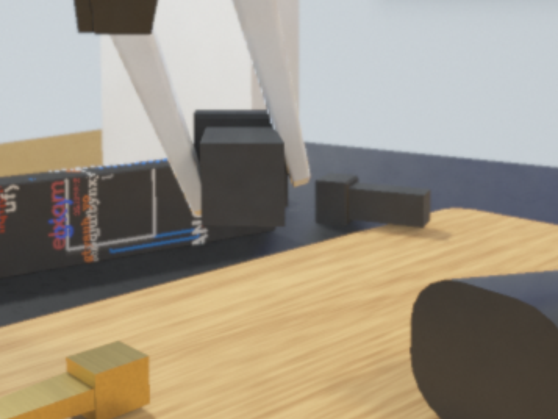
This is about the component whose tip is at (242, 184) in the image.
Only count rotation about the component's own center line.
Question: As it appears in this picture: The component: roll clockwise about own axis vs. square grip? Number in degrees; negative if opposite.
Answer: 18
